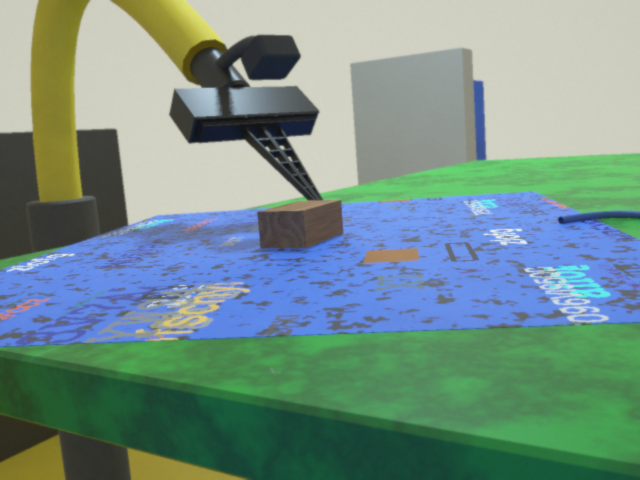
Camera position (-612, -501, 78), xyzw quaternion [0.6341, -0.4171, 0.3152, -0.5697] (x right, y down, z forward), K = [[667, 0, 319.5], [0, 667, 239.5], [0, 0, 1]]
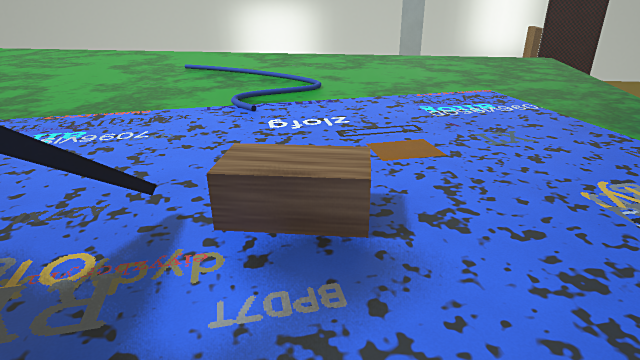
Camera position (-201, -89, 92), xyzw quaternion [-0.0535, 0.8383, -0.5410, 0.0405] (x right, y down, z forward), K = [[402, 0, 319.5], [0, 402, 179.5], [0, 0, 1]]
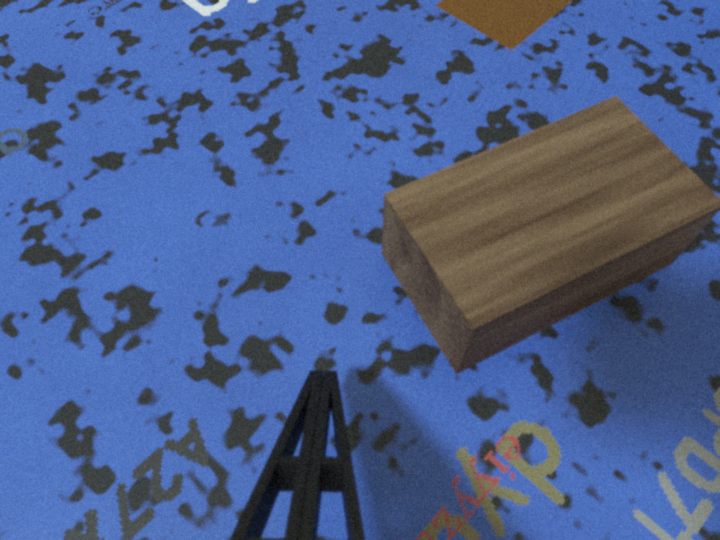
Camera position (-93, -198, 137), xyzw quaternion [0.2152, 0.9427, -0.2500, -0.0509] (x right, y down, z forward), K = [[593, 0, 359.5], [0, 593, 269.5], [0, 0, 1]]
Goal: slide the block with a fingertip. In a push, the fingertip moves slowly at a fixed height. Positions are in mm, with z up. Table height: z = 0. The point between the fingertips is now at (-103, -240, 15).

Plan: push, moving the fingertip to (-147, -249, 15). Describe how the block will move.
It slides along with almost no turn.
